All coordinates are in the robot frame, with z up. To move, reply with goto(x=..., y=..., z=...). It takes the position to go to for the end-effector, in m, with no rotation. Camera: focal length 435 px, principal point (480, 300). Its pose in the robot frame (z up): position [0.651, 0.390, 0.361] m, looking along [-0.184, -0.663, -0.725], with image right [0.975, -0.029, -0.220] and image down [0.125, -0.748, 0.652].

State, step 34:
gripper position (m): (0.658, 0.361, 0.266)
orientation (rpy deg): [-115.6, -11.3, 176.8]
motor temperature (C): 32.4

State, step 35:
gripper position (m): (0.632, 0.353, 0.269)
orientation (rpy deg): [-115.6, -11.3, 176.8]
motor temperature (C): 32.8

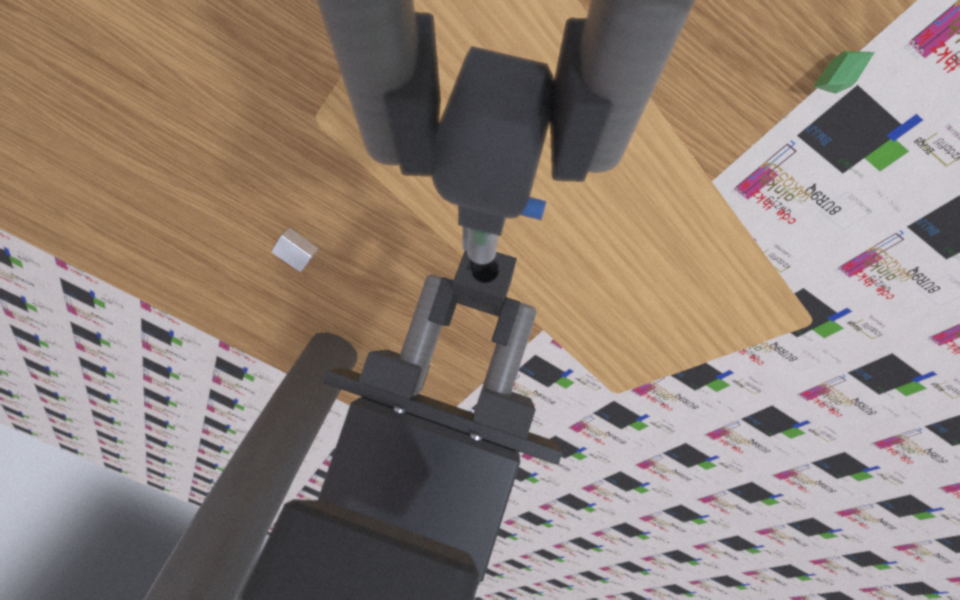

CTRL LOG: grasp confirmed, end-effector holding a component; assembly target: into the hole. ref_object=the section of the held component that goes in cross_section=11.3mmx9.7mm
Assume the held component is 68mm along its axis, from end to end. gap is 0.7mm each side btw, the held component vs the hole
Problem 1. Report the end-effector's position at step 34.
(0.658, 0.361, 0.266)
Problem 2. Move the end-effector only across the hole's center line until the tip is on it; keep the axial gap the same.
goto(x=0.633, y=0.355, z=0.265)
